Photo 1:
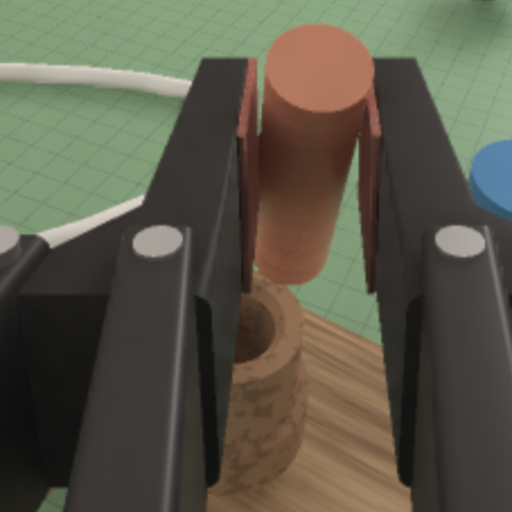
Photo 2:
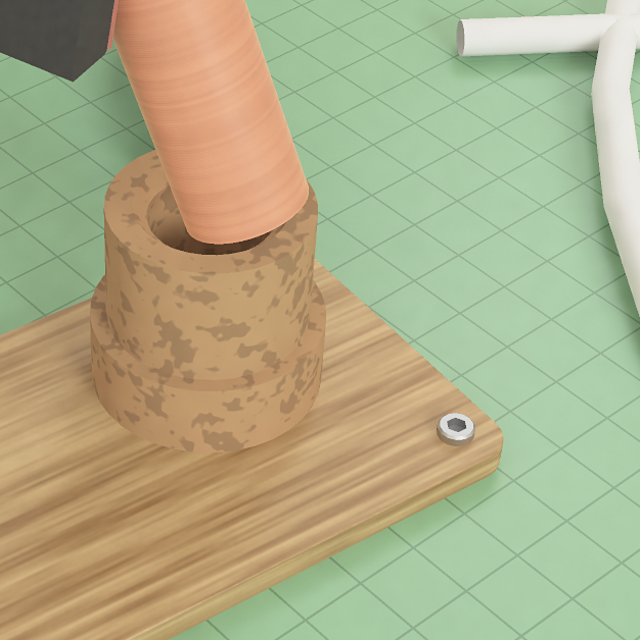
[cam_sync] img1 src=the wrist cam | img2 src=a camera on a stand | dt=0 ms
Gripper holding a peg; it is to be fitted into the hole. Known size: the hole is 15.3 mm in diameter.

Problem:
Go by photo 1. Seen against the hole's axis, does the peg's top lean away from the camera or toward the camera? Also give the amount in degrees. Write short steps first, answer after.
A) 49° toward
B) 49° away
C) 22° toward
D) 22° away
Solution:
If it were straight, the peg would be seen about 46° from end-on
It's seen about 24° from end-on
Its top leans 46 - 24 = 22° toward the camera, so its bottom points away from the camera
Answer: C
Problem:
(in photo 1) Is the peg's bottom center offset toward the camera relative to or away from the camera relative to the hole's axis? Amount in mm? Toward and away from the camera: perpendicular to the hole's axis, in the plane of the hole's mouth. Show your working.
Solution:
Photo 1: bottom at (289, 247), hole at (233, 321)
Photo 2: bottom at (247, 207), hole at (211, 204)
Let g be the gap along the axis, d the offset away from photo 1's camera, and s the offset to the right in photo 1
s ≈ 9.3 mm
In photo 1 it looks 12.6 mm out along the axis: 0.65 g + 0.76 d - 0.03 s = 12.6
In photo 2 it looks -0.1 mm out along the axis: 0.79 g - 0.27 d - 0.55 s = -0.1
Solving: g = 9.4 mm, d = 8.9 mm
Answer: Away, 8.9 mm
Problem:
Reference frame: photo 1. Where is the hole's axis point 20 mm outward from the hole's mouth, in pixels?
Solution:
(236, 236)
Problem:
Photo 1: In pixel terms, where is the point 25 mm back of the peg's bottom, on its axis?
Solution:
(301, 179)
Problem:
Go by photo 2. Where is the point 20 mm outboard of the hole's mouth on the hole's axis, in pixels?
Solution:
(215, 62)
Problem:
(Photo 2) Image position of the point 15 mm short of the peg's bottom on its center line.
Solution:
(204, 89)
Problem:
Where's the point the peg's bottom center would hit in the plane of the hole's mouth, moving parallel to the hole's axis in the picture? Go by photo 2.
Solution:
(244, 272)
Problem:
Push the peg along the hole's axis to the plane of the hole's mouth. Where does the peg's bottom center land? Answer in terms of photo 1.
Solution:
(286, 284)
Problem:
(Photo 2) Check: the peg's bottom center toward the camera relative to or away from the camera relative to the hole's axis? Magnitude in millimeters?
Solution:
Toward, 12.2 mm
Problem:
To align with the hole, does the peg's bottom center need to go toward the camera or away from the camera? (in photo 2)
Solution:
Away
